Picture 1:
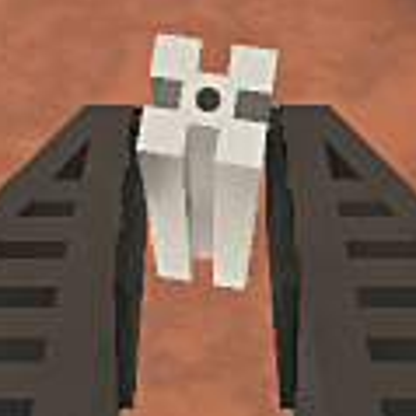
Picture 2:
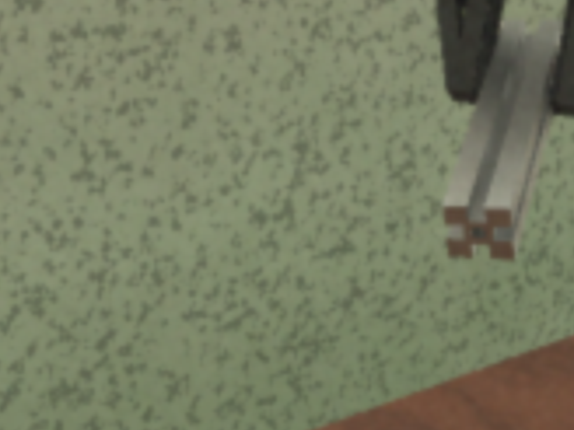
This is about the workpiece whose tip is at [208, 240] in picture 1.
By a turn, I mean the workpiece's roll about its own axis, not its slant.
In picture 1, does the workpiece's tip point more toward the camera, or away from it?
away
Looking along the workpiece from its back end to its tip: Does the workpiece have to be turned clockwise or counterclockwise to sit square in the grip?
counterclockwise
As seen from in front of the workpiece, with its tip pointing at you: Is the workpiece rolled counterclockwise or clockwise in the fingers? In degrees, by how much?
counterclockwise, 9 degrees
